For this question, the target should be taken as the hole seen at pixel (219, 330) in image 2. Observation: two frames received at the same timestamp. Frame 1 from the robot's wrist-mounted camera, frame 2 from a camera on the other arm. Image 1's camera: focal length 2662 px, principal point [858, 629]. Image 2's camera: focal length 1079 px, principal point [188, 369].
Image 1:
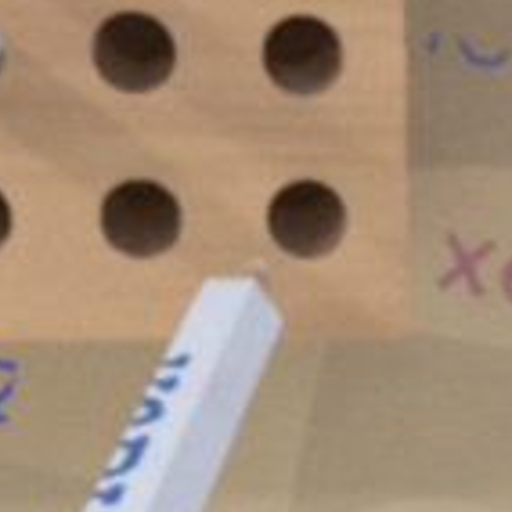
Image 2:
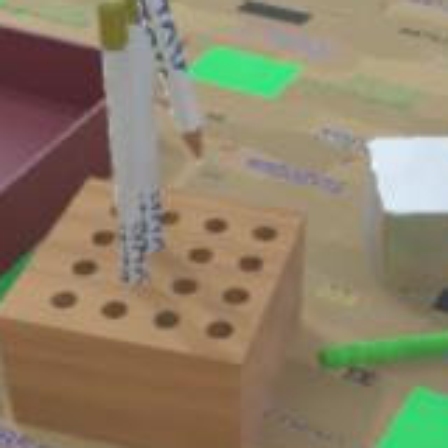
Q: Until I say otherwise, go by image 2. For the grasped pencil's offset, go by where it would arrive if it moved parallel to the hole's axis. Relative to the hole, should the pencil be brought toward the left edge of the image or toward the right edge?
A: It should be brought toward the right edge.
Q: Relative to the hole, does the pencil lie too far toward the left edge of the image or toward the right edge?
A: It lies too far toward the left edge.
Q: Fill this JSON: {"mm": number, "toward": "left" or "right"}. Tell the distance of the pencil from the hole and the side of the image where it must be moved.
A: {"mm": 3.8, "toward": "right"}
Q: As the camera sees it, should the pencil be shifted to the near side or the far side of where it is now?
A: the near side
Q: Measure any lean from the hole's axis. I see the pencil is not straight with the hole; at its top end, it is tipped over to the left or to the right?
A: It is tipped to the left.
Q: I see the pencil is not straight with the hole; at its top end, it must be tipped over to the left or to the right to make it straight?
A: It must be tipped to the right.
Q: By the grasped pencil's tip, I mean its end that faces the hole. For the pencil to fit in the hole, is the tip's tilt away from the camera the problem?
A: Yes
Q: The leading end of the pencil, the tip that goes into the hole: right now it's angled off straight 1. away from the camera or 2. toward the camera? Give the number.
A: 1
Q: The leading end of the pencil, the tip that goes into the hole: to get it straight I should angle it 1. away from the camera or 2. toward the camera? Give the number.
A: 2
